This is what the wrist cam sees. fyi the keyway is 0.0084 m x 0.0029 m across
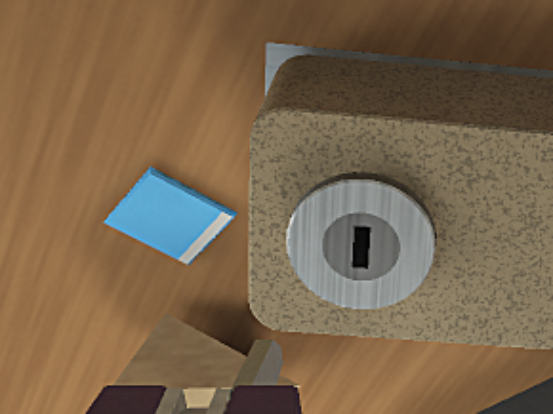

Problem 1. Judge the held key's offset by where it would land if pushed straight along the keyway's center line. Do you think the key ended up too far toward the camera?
Yes
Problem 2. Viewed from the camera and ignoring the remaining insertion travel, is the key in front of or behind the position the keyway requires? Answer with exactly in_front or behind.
in_front
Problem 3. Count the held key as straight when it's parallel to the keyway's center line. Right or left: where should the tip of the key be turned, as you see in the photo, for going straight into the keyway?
left
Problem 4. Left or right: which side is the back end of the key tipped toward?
Left
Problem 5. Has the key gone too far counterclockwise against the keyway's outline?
Yes
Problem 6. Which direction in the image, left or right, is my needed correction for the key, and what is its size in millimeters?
Right, 9 mm
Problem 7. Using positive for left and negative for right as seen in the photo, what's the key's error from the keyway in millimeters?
+9 mm
